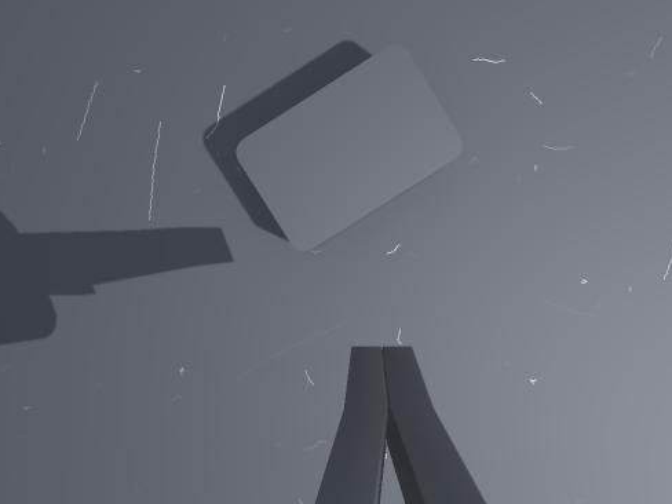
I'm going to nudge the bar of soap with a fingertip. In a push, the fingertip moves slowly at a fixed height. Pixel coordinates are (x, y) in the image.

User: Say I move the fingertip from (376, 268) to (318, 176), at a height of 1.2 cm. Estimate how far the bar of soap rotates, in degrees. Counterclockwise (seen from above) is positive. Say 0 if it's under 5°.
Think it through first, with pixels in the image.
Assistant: In the image, it goes mostly up.
The center of mass is at (349, 155).
The push's line passes left of the center of mass.
Pushing up, left of the center of mass, turns it clockwise.
Answer: -32
